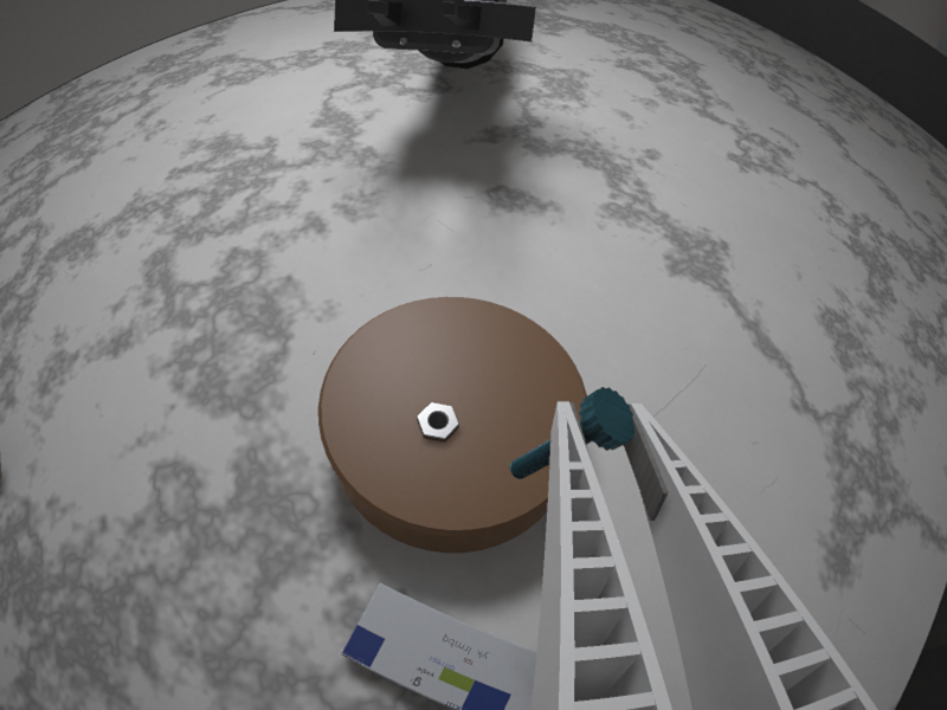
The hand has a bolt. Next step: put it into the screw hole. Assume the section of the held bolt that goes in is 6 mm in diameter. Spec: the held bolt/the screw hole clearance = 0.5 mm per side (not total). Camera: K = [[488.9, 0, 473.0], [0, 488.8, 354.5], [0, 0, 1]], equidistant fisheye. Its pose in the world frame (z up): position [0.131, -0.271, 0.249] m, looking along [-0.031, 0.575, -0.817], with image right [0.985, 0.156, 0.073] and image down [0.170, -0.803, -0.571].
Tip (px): (517, 470)
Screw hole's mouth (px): (438, 420)
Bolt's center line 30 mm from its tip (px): (590, 428)
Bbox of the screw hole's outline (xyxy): [428, 411, 447, 428]
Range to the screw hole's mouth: 18.5 cm
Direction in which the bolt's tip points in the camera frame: [-0.53, 0.49, 0.69]
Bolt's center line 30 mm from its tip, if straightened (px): (537, 422)
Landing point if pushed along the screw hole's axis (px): (501, 506)
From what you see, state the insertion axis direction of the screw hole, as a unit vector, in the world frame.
[0.00, 0.00, -1.00]
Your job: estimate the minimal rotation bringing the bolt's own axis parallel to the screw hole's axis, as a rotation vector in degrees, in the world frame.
[5, -27, 0]
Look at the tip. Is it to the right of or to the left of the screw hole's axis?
Right
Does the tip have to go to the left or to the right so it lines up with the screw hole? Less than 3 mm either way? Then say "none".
Left
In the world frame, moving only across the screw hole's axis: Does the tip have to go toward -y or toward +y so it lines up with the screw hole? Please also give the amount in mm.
+y, 29 mm
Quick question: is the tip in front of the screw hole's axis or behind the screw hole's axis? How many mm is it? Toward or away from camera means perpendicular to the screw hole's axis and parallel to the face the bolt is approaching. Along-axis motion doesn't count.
In front, 30 mm
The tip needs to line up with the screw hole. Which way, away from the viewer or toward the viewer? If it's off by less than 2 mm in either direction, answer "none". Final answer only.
Away
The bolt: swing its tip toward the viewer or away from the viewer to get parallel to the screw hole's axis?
Away
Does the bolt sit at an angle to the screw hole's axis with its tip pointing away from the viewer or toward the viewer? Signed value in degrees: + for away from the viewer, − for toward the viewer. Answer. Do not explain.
-5
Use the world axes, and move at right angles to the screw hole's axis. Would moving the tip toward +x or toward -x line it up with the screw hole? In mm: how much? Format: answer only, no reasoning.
-x, 28 mm
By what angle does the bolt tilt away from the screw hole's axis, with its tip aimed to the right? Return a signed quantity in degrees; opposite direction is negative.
-27
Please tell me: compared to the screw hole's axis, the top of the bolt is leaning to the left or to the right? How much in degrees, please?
Right, 27°
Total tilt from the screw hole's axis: 28°
